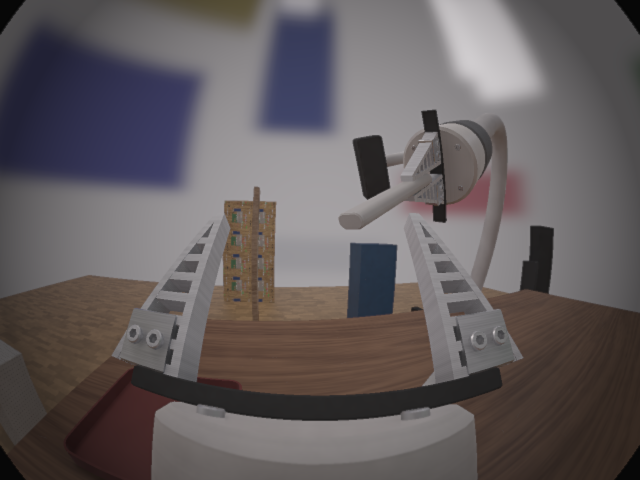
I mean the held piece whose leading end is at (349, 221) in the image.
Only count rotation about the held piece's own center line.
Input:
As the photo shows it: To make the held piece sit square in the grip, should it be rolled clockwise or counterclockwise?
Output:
Clockwise
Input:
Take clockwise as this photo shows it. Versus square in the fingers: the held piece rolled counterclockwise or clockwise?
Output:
Counterclockwise
